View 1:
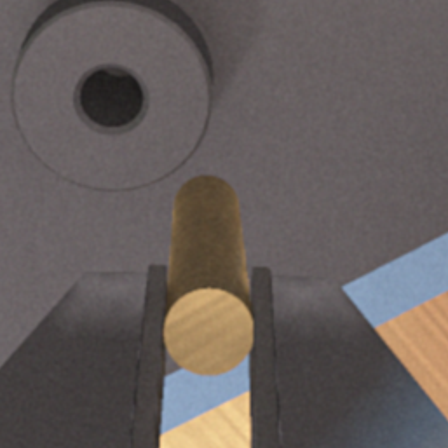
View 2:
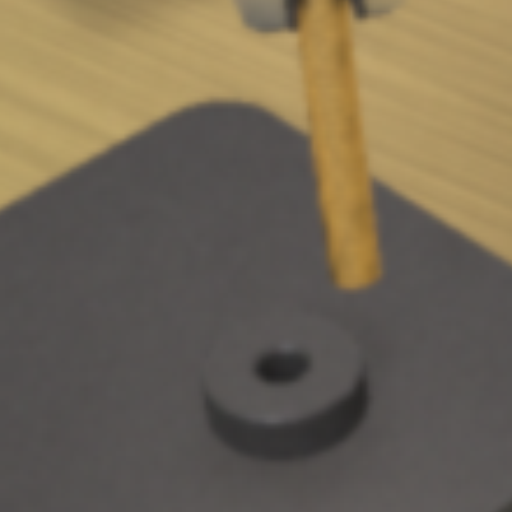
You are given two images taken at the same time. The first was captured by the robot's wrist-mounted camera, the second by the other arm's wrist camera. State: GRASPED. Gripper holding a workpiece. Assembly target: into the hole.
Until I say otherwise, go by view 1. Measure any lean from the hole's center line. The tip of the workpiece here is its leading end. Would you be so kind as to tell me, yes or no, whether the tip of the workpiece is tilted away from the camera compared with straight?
Yes
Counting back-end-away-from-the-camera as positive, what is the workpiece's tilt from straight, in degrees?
-12 degrees
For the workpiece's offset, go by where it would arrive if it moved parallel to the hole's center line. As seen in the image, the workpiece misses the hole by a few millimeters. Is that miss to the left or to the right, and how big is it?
To the right, 9.4 mm
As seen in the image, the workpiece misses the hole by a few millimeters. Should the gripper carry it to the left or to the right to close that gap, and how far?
To the left, 9.4 mm
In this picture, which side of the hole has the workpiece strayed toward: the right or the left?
It has strayed toward the right.
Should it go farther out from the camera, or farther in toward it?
Farther in toward the camera, 3.6 mm.
